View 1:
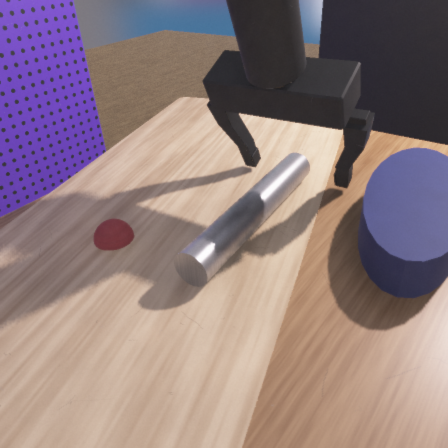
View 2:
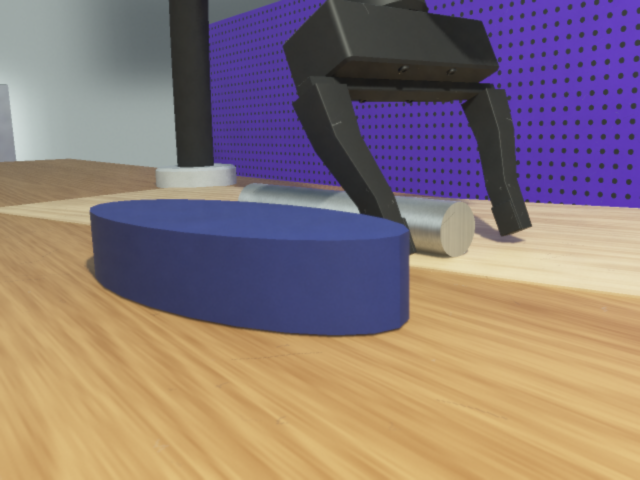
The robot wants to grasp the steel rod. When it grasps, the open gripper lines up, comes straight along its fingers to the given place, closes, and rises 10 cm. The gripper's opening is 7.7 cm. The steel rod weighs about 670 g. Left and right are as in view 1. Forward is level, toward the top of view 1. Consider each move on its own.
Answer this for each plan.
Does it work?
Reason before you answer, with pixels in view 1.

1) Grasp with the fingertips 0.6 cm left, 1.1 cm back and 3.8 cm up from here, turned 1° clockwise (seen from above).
Open fingertips: (253, 129) and (337, 145)
Their height above the table: 4.4 cm
Way in: clear.
Between the pads: nothing. They close 1.8 cm short of it.
Answer: No

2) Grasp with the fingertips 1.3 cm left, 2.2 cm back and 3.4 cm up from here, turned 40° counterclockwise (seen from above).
Open fingertips: (240, 151) and (331, 142)
Their height above the table: 4.0 cm
Way in: clear.
Between the pads: nothing. They close 1.3 cm short of it.
Answer: No

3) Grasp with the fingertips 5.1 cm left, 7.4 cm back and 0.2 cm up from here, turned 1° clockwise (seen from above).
Open fingertips: (201, 202) and (288, 228)
Their height above the table: 0.8 cm
Way in: clear.
The fingers overlap it by 2.1 cm from their tips.
Width at the pads: 2.5 cm
Once gripped, the pads press on it head-on.
Weight: about 670 g
Center of mass: (252, 208)
The pads can hold that.
Answer: Yes
